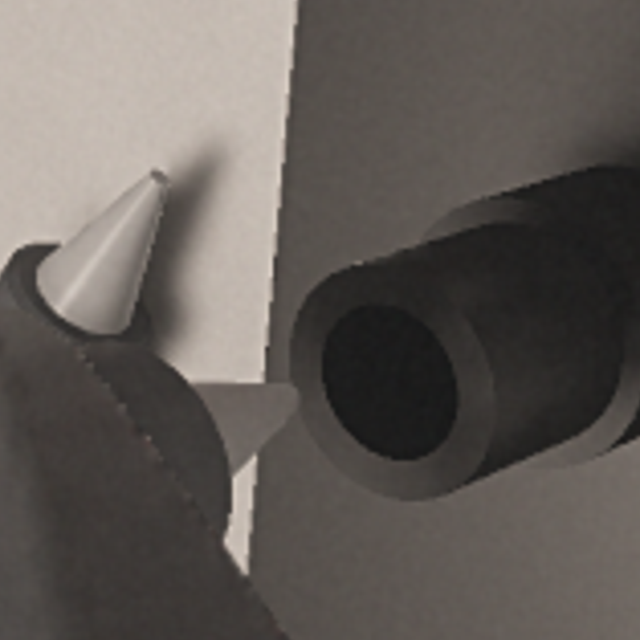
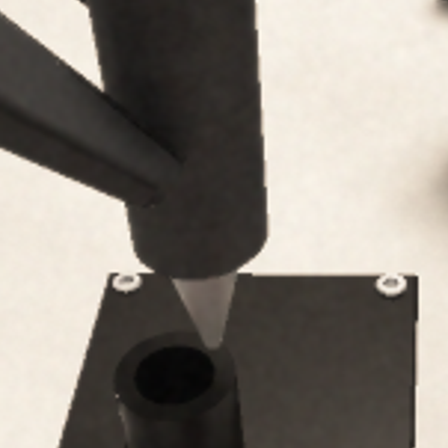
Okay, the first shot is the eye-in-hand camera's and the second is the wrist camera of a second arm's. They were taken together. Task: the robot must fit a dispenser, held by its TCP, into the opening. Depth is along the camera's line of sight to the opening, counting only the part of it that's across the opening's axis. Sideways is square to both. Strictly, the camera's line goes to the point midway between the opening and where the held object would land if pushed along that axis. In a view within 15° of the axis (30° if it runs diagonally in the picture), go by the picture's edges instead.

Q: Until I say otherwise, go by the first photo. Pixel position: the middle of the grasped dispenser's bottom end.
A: [287, 397]
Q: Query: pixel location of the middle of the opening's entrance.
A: [388, 382]
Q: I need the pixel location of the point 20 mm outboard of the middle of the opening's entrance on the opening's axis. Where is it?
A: [229, 442]
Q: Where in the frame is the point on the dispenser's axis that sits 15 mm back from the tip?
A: [165, 448]
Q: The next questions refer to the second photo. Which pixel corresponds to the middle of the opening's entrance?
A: [174, 374]
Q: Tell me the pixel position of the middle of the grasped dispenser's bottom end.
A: [213, 343]
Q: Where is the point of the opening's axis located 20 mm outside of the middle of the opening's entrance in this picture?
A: [155, 268]
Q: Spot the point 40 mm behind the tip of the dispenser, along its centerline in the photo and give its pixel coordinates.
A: [181, 80]
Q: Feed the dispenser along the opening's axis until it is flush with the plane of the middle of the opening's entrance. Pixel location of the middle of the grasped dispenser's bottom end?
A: [215, 364]
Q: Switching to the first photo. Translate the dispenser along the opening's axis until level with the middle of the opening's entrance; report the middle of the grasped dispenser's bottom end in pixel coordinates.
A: [320, 385]
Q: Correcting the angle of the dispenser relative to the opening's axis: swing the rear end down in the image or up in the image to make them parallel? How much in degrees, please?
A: up, 1.6°
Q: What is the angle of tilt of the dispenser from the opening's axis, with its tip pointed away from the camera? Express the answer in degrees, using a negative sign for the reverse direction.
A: -1.1
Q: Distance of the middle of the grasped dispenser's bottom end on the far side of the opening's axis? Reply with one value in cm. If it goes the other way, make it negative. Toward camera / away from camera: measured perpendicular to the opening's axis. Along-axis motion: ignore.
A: 0.6
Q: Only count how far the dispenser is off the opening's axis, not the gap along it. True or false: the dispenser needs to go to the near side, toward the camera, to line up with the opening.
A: True
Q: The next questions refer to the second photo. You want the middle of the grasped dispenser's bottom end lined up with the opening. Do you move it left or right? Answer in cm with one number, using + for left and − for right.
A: 0.6
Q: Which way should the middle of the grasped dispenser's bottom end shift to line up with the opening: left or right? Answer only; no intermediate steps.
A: left
